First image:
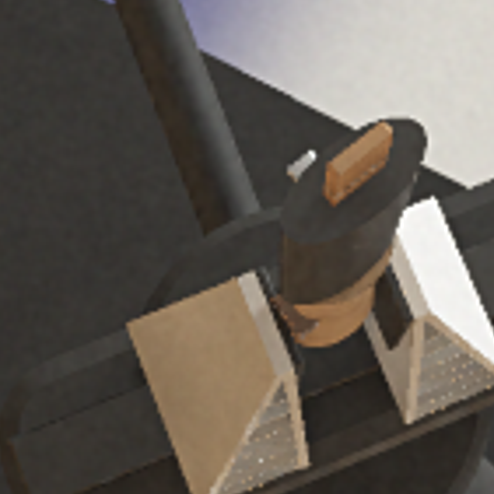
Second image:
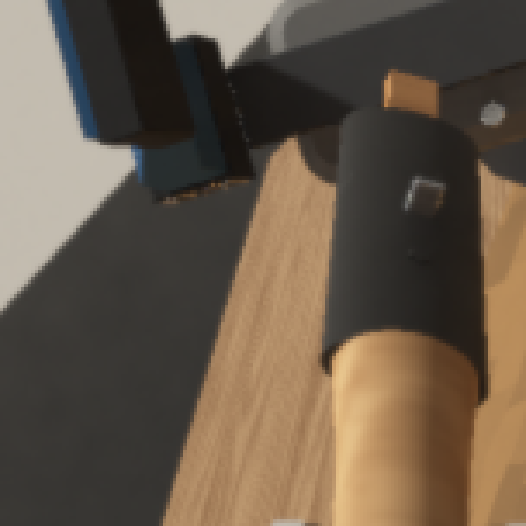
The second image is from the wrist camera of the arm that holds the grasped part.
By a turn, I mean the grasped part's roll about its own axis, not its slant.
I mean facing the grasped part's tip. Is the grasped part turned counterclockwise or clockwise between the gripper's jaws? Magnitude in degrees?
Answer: counterclockwise, 16°
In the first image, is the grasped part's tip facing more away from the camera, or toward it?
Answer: toward
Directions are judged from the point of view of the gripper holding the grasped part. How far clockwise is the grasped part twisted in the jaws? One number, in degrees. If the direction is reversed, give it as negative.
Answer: 16
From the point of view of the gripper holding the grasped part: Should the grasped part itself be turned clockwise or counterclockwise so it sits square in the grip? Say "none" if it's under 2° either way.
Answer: counterclockwise
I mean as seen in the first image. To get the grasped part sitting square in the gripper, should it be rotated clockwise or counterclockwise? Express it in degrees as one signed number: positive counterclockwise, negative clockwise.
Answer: -16
